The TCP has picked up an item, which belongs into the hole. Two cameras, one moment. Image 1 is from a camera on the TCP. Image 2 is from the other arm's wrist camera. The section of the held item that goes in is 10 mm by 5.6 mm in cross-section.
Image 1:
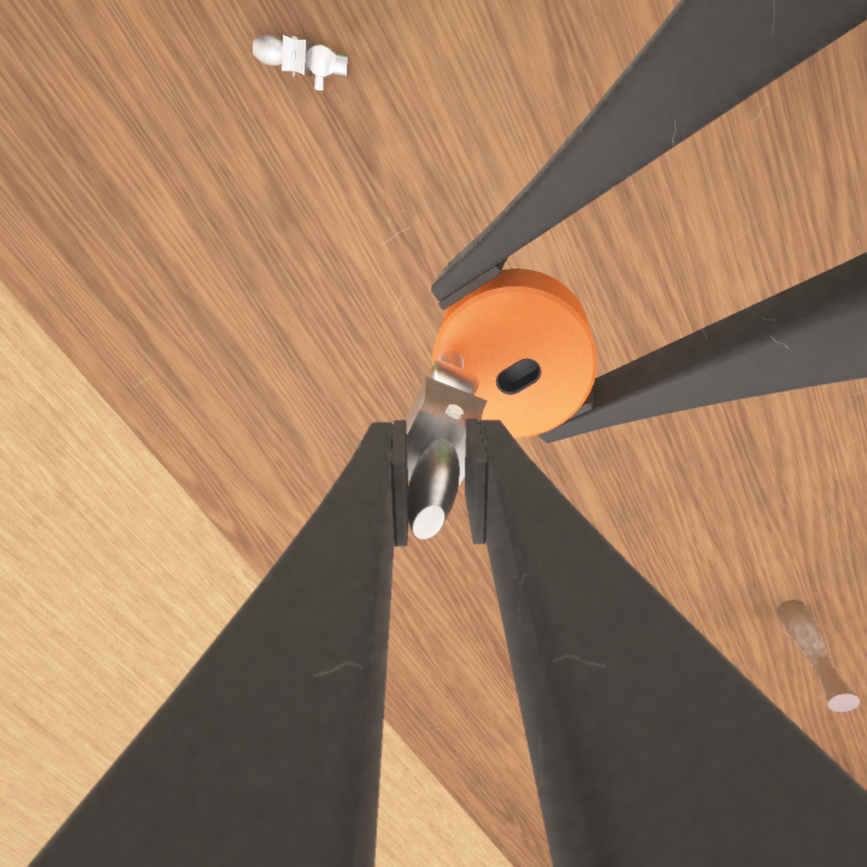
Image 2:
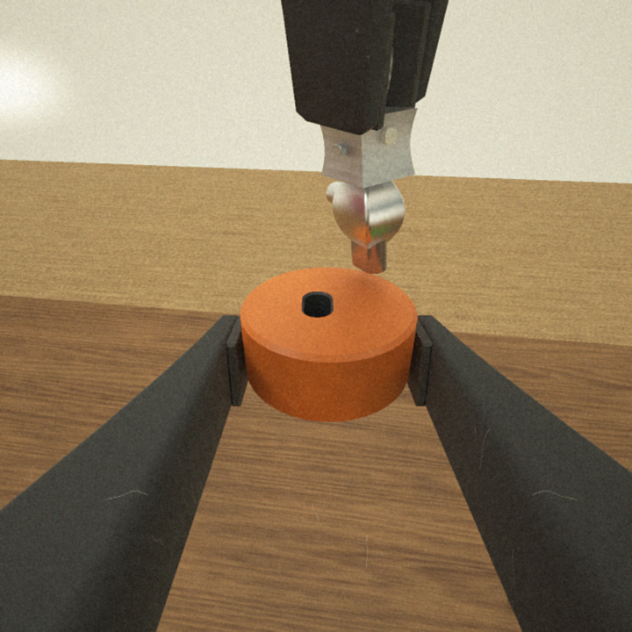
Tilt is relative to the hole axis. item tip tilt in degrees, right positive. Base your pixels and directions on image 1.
-3.5
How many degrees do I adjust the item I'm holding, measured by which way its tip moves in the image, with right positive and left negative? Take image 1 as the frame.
3.5°
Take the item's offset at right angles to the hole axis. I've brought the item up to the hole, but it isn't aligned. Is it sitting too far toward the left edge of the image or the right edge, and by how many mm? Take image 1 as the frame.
The left edge, 16.3 mm
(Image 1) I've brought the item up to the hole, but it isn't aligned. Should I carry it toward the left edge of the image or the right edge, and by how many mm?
The right edge, 16.3 mm
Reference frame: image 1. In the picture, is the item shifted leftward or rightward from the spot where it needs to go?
It's shifted leftward.
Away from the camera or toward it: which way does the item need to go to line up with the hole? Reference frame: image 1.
away
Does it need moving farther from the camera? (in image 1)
Yes.
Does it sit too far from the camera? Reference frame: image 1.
No.
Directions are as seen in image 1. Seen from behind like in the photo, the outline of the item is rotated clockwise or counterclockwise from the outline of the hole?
counterclockwise
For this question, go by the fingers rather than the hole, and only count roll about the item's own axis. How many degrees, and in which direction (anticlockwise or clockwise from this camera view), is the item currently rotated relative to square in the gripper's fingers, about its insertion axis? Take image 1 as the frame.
22.7°, clockwise
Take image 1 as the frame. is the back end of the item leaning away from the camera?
yes
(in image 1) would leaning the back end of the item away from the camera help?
no
